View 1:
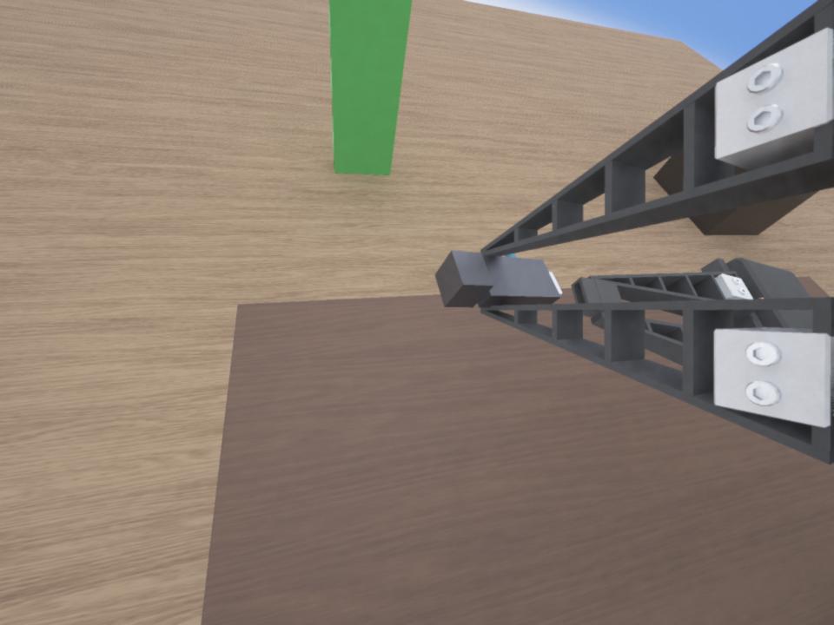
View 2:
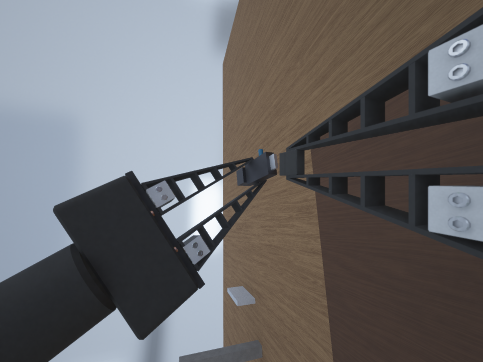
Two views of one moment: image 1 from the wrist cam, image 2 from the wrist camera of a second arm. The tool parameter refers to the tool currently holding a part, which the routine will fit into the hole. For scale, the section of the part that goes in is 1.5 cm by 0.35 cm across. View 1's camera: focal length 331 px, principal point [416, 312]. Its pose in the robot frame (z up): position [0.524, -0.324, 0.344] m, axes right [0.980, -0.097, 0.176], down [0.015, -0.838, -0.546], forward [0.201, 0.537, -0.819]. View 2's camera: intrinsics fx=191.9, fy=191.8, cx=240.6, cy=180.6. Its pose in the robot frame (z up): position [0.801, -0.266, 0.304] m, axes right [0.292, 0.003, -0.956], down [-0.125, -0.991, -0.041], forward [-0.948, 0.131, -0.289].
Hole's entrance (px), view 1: [579, 295]
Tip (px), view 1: [555, 284]
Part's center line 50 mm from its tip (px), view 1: [479, 280]
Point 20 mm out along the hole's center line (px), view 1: [547, 288]
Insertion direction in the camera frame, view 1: [0.96, 0.17, 0.22]
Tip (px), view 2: [275, 160]
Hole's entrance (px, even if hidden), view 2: [283, 164]
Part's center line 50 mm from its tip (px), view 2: [250, 174]
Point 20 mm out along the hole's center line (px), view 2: [271, 166]
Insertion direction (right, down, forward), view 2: [0.39, 0.00, -0.92]
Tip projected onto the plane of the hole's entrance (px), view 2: [284, 159]
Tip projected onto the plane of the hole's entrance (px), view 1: [576, 288]
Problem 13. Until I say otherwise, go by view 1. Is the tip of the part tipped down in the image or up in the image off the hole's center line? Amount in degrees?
Up, 7°
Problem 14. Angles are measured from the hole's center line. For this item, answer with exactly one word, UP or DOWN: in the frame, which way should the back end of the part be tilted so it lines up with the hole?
UP
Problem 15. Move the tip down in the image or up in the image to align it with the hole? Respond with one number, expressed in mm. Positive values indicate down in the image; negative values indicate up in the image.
3
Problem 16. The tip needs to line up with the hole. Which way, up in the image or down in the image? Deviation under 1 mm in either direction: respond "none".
Down
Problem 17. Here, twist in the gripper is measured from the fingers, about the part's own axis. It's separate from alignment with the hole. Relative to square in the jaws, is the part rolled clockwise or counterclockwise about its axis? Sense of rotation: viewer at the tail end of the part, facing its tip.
Counterclockwise
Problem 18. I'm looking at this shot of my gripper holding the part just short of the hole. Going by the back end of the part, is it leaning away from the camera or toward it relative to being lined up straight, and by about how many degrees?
Toward the camera, 14°
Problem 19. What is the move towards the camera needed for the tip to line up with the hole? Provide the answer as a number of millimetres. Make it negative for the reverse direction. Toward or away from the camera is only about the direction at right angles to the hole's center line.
4
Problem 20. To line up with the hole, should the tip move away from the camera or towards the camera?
Towards
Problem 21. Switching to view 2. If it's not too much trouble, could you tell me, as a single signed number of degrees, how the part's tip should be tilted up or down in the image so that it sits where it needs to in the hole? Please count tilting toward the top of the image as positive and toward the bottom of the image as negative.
-13°
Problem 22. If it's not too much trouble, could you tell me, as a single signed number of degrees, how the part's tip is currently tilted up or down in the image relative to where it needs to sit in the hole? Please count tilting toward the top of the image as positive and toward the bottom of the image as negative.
+13°
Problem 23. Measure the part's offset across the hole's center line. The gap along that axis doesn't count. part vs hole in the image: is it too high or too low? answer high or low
high
